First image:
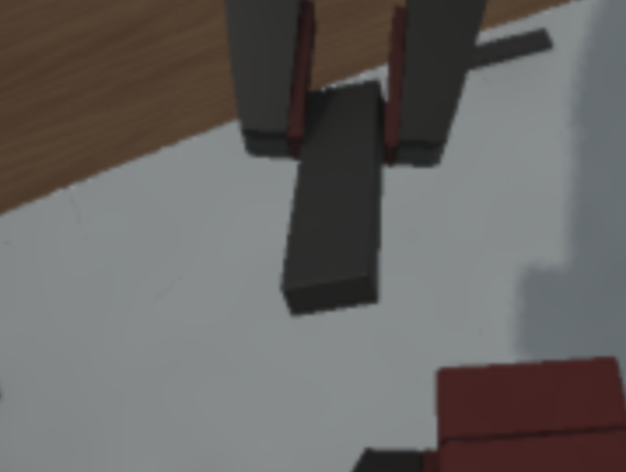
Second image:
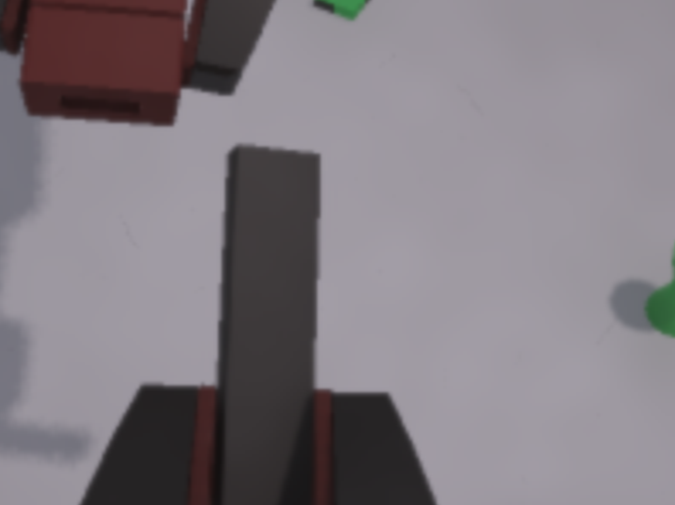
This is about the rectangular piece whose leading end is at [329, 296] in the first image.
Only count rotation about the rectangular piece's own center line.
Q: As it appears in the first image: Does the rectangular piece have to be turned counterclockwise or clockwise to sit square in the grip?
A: Clockwise

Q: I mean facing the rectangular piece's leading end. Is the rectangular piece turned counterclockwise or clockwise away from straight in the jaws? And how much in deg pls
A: 16° counterclockwise

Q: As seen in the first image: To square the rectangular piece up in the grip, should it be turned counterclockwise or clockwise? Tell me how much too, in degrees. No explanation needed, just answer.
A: 16° clockwise
